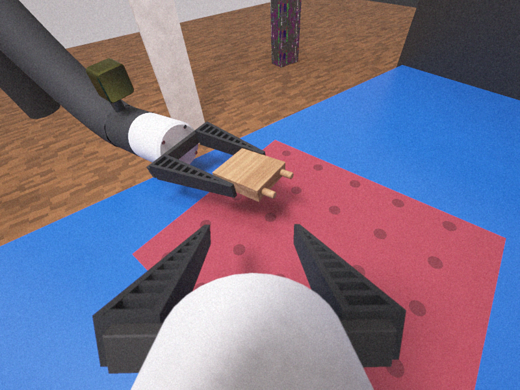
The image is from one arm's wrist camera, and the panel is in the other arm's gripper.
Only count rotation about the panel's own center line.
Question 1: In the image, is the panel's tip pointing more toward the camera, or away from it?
Toward

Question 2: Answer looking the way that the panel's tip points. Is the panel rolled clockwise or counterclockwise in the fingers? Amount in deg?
5° counterclockwise
